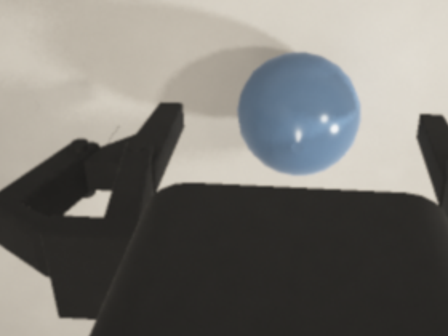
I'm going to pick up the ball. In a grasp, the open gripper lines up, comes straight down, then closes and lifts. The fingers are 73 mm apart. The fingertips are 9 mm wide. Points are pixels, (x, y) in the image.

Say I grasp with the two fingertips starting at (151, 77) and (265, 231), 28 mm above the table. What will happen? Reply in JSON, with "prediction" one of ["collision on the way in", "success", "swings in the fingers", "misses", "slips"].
{"prediction": "misses"}
